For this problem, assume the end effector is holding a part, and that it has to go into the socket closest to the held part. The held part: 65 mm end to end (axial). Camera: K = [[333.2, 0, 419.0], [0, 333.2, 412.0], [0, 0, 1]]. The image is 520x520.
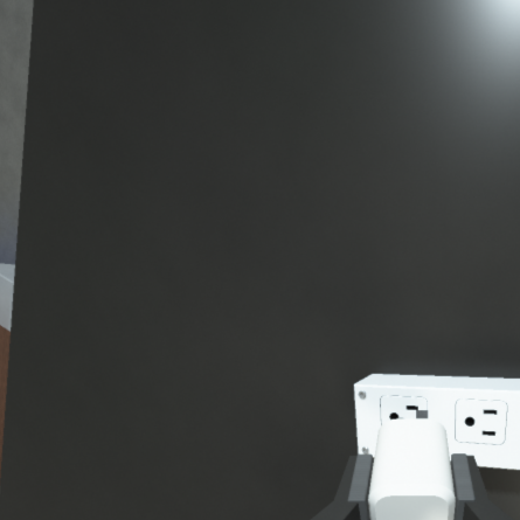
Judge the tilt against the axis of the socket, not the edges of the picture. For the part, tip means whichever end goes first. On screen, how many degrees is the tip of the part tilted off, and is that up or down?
17°, up
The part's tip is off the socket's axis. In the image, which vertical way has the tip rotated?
Up
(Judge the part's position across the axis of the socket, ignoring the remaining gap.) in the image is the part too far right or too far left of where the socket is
too far right
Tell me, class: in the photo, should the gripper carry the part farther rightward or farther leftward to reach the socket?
It should carry it farther leftward.
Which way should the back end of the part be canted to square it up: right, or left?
It should be canted left.
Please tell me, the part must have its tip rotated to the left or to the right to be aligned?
To the right.
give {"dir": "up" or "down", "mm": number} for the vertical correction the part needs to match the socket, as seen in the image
{"dir": "down", "mm": 2.8}
